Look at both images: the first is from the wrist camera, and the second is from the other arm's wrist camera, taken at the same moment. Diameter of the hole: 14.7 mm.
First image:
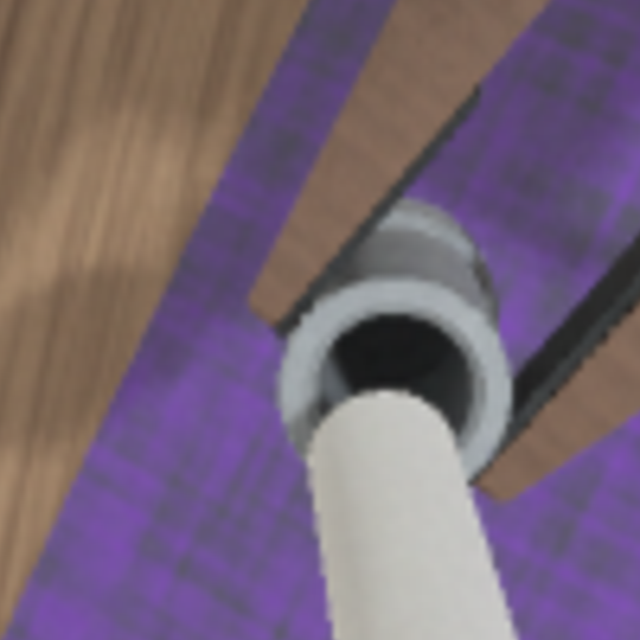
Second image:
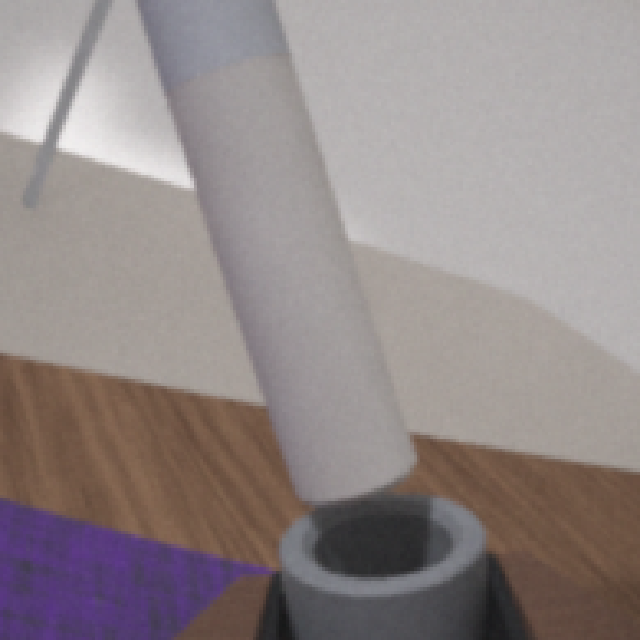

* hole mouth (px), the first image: [394, 393]
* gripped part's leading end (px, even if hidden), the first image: [381, 454]
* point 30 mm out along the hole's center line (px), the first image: [396, 475]
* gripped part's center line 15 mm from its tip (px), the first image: [399, 534]
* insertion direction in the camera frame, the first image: [-0.04, -0.22, 0.97]
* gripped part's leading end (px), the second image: [358, 483]
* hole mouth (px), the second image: [381, 536]
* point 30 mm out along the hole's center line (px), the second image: [358, 249]
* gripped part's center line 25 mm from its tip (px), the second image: [285, 257]
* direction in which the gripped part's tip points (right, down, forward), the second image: [0.30, 0.94, 0.17]
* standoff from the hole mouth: 0.004 m
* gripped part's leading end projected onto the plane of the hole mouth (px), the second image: [362, 518]
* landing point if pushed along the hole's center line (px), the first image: [381, 443]
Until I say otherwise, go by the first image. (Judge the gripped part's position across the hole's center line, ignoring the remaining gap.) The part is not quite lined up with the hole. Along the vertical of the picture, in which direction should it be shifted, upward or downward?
Upward
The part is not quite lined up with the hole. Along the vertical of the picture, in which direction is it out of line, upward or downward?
Downward
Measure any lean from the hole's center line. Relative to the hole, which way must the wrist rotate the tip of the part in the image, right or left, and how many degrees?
Right, 6 degrees
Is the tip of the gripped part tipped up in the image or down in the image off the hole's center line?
up
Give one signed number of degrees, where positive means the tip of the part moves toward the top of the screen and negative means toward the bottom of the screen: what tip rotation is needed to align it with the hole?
-13
